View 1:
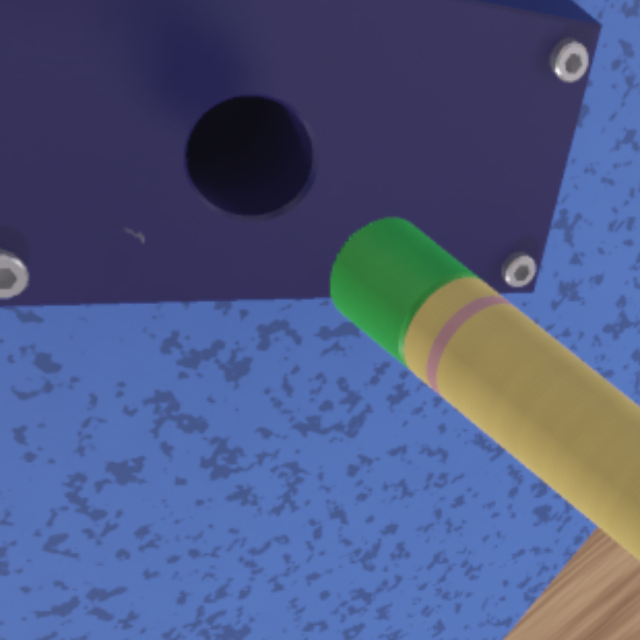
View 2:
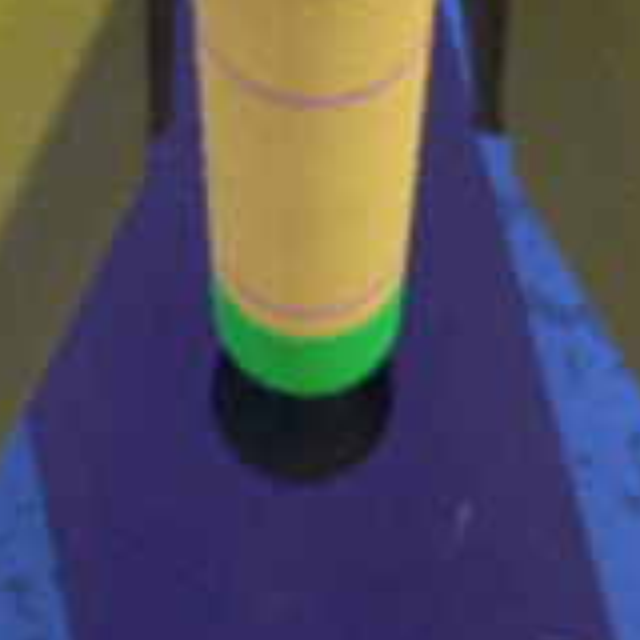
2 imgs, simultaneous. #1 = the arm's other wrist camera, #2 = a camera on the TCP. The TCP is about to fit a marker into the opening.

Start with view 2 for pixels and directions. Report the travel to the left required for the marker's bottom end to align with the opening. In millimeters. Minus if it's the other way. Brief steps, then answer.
Leading end at (307, 308), opening at (302, 387)
Gap along the axis ≈ 24.5 mm
Pushed straight in, it lands at (300, 343)
Its miss has a component of 1.4 px to the left
Scale that way ≈ 10.95 px/mm
Offset = 1.4 / 10.95 = 0.1 mm
Final answer: -0.1
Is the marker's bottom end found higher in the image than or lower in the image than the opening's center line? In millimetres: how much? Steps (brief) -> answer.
Leading end at (307, 308), opening at (302, 387)
Gap along the axis ≈ 24.5 mm
Pushed straight in, it lands at (300, 343)
Its miss has a component of 44.6 px toward the top of the picture
Scale that way ≈ 11.22 px/mm
Offset = 44.6 / 11.22 = 4.0 mm
Final answer: higher, 4.0 mm
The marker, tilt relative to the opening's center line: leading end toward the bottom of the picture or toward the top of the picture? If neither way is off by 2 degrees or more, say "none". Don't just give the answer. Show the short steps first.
Leading end at (307, 308)
50 mm back along its center line: (312, 38)
If it were straight, that would be at (327, 205)
The difference has a component of 170.7 px toward the top of the picture
At about 15.47 px/mm, that's 170.7 / 15.47 = 11.0 mm
Its back end leans asin(11.0 / 50) = 13° that way, so its leading end points toward the bottom of the picture
Final answer: down
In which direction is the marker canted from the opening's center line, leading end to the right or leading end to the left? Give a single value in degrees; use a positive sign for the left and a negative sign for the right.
-1
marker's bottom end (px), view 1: (372, 265)
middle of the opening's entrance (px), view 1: (254, 160)
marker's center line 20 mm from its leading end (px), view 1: (481, 354)
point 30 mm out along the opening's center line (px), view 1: (366, 283)
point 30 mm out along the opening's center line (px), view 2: (311, 350)
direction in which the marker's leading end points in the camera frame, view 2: [0.02, 0.54, 0.84]
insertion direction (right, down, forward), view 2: [0.00, 0.34, 0.94]
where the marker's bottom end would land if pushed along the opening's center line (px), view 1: (282, 167)
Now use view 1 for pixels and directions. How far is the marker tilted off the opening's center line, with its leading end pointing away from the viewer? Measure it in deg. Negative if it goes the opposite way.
-10
